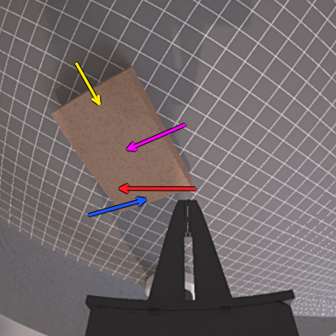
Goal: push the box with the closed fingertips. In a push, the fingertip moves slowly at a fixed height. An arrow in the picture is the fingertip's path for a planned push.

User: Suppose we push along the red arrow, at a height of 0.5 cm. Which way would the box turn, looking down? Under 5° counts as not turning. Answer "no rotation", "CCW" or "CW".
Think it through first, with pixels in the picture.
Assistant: The push goes from (194, 188) to (120, 188).
In the picture, it goes mostly left.
The center of mass is at (123, 147).
The push's line passes below the center of mass.
Pushing left, below the center of mass, turns it clockwise.
Answer: CW
